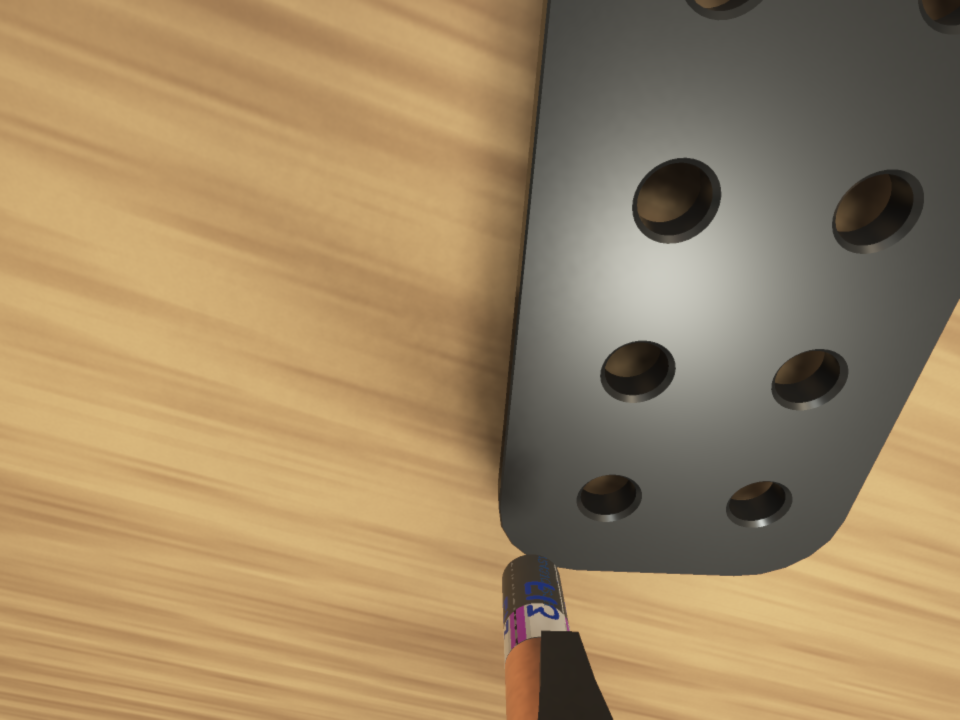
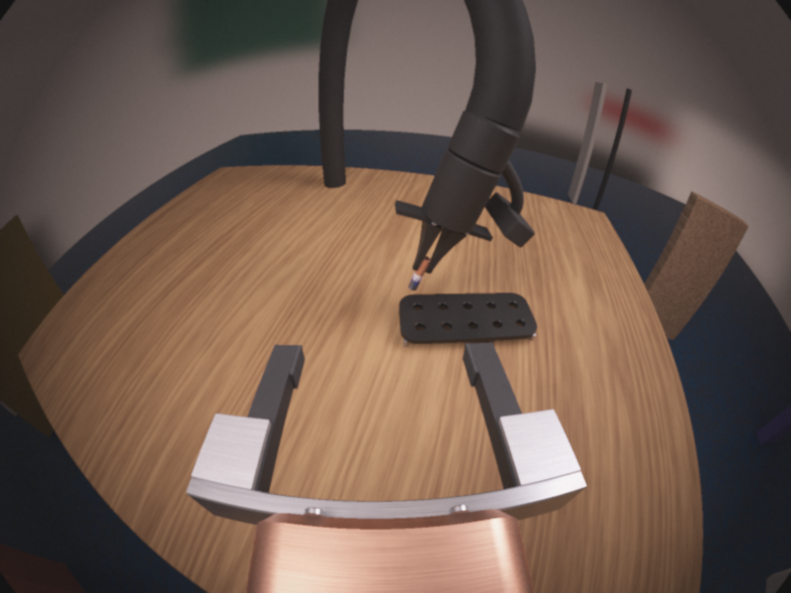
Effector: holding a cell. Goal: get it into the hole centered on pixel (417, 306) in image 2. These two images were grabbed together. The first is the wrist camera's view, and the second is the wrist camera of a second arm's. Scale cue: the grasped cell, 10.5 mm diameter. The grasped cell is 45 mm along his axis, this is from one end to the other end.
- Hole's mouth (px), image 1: (609, 498)
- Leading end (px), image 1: (530, 578)
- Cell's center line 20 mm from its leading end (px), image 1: (539, 657)
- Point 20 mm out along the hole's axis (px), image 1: (629, 584)
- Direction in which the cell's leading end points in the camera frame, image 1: [0.01, -0.25, 0.97]
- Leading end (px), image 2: (412, 287)
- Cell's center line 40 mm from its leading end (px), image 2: (425, 261)
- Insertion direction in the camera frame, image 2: [-0.01, 0.72, 0.70]
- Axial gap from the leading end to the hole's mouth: 15.0 mm
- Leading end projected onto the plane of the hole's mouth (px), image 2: (411, 297)
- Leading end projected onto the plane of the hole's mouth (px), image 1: (525, 516)

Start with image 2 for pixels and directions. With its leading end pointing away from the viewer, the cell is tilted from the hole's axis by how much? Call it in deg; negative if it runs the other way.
-4

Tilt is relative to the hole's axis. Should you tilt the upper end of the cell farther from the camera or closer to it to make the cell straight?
closer

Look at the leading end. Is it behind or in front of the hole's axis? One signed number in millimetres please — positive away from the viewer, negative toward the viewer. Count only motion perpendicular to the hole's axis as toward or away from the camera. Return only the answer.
14.9

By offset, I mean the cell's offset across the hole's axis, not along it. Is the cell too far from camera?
Yes

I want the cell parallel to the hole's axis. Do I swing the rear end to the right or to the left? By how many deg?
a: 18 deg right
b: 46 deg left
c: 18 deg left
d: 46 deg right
c

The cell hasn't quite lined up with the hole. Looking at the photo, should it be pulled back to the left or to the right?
It should be pulled back to the right.

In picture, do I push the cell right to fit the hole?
Yes
